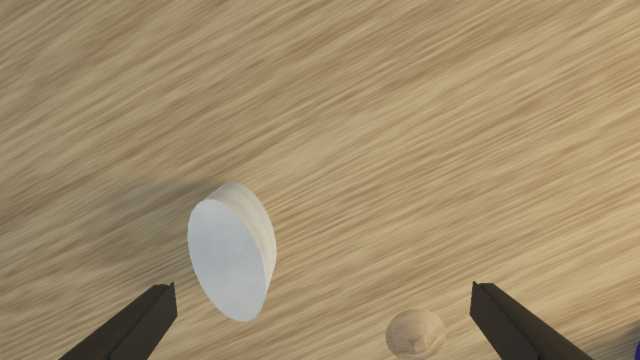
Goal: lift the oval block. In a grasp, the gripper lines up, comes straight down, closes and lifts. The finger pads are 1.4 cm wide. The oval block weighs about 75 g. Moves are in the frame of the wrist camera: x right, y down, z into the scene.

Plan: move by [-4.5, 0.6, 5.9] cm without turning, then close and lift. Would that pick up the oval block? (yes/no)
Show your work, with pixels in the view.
Open fingertips: [141, 270] and [336, 269]
Their height above the table: 3.6 cm
Way in: clear.
The fingers overlap it by 0.6 cm from their tips.
Width at the pads: 3.7 cm
Once gripped, the pads press on it about 5° from head-on.
Weight: about 75 g
Center of mass: [237, 246], 0.7 cm horizontally from the middle of where it's gripped
The pads can hold that.
Answer: yes

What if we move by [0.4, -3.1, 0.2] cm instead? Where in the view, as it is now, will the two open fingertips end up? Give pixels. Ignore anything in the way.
[190, 213] and [480, 211]

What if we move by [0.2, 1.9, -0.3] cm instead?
[176, 357] and [479, 356]

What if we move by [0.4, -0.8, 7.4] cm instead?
[238, 239] and [418, 239]

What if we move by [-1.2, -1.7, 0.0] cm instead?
[142, 252] and [437, 250]

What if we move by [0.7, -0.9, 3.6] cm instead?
[224, 252] and [449, 250]

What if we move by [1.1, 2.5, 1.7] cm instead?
[221, 343] and [478, 343]

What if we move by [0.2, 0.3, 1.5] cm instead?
[197, 292] and [457, 290]
